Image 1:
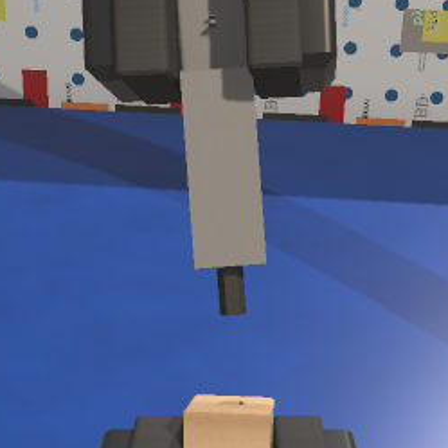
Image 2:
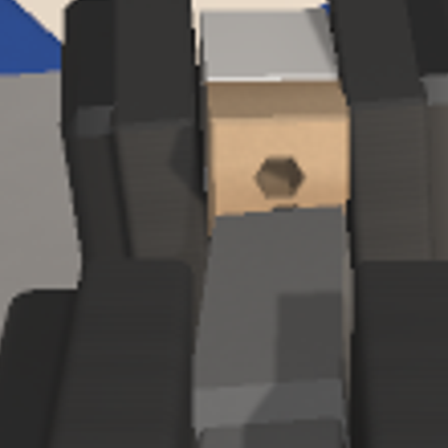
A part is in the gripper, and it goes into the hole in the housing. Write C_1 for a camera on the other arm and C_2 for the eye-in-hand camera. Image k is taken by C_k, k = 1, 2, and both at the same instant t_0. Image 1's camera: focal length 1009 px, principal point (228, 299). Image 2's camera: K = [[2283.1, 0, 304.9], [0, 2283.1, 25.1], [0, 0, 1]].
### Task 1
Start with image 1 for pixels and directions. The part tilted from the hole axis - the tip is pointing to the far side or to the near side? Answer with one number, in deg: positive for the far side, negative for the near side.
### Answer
-3
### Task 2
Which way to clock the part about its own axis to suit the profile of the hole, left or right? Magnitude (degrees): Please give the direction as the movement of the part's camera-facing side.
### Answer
7° left
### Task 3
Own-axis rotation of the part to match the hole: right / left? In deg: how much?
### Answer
7° left
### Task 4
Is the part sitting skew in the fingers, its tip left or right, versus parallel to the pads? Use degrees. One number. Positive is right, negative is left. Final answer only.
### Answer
+2
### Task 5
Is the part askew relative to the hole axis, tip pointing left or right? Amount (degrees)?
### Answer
6° right
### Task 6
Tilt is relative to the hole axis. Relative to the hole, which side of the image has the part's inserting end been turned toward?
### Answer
Right
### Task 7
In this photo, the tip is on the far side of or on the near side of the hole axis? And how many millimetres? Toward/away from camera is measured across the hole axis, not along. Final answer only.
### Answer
2.1 mm to the far side
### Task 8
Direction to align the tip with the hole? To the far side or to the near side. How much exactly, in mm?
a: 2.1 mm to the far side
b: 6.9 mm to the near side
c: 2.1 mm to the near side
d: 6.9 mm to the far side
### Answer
c
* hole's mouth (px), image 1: (230, 402)
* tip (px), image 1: (233, 314)
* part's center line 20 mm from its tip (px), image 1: (222, 167)
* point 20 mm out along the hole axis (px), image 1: (233, 254)
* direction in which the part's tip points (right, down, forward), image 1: [0.07, 1.00, 0.03]
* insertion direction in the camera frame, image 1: [-0.02, 1.00, 0.08]
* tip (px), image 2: (288, 223)
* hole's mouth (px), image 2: (279, 178)
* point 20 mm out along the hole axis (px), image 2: (296, 300)
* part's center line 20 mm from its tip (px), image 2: (279, 347)
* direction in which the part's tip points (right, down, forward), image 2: [0.02, -0.34, 0.94]
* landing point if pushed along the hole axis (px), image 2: (278, 155)
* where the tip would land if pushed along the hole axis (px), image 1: (231, 399)
